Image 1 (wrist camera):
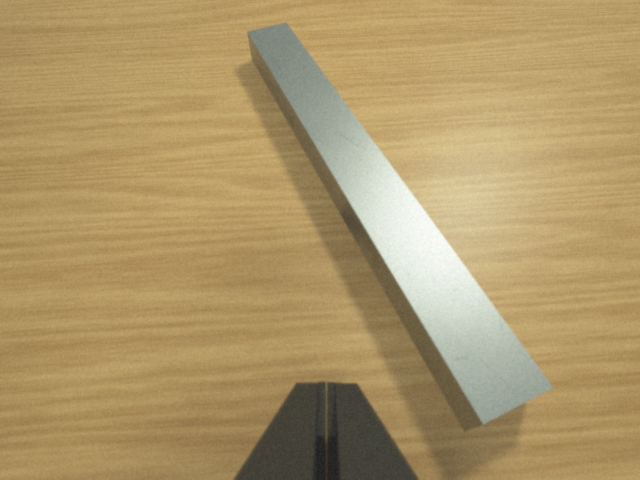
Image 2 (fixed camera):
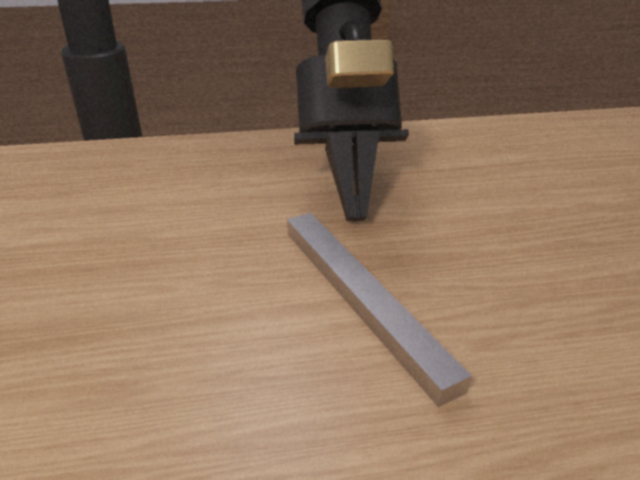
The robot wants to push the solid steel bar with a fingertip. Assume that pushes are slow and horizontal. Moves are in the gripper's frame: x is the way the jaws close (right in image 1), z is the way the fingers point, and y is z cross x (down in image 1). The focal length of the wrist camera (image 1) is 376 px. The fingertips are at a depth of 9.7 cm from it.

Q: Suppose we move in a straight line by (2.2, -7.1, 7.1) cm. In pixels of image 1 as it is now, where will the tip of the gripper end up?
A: (382, 136)

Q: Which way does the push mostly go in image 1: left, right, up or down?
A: up

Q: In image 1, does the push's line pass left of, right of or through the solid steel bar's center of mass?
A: Right of it

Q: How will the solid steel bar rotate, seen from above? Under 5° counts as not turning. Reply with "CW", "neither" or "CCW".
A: CCW

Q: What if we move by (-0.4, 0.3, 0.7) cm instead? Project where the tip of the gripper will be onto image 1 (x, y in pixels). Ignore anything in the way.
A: (311, 400)

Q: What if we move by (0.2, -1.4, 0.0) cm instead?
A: (335, 356)

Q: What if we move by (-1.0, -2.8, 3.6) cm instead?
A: (296, 264)

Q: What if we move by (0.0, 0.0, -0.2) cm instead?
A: (326, 412)
